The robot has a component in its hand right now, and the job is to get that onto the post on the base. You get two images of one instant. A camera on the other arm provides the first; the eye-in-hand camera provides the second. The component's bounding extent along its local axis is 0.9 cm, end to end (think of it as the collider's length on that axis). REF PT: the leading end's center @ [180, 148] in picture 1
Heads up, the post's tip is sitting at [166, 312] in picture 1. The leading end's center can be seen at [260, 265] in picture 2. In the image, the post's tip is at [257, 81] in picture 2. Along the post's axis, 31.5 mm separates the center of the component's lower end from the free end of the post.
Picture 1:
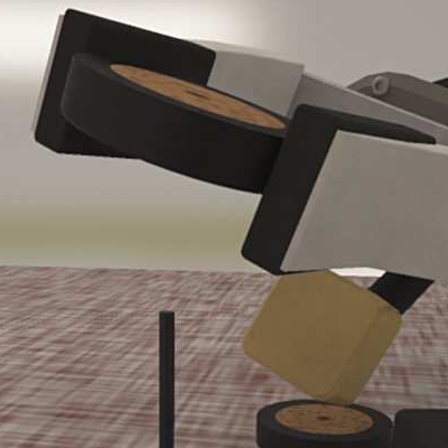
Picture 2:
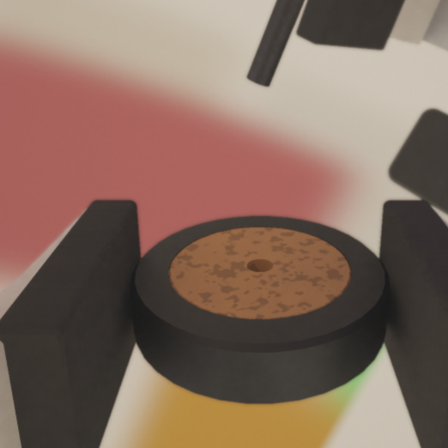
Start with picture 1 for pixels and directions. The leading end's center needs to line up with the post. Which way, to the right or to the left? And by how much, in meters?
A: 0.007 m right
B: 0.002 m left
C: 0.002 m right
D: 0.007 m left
B
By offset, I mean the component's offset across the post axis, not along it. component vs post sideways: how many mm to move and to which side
2 mm, left
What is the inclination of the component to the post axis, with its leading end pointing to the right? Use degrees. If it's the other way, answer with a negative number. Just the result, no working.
-18
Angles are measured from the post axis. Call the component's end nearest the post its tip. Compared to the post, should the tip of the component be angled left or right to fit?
Right.
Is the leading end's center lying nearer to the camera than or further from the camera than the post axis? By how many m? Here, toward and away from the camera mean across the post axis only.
Nearer, 0.017 m
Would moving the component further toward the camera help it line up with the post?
No
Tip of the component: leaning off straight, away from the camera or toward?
Away
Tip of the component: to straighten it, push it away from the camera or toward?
Toward
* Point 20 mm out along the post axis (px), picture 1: [167, 211]
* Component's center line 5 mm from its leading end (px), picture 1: [190, 120]
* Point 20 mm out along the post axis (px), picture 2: [204, 215]
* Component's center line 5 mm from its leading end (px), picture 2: [260, 291]
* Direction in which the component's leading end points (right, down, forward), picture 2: [0.00, -0.95, -0.31]
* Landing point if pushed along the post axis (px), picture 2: [337, 95]
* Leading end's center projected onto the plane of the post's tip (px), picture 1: [179, 329]
